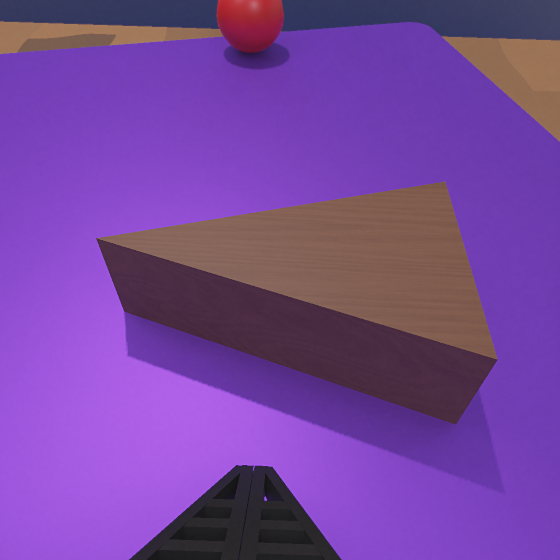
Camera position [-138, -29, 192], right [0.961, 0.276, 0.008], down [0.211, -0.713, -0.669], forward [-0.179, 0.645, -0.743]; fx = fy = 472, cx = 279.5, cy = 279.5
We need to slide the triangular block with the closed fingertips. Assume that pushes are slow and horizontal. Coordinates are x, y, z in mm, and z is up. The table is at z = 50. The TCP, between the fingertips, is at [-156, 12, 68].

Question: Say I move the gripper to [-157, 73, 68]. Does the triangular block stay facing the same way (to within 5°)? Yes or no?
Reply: No

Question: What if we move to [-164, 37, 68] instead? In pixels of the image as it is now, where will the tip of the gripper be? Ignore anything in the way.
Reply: [253, 383]

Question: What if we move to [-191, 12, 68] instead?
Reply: [131, 438]

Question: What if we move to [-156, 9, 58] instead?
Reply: [251, 499]

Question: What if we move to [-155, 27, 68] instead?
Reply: [272, 424]

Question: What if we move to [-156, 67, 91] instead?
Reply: [309, 265]
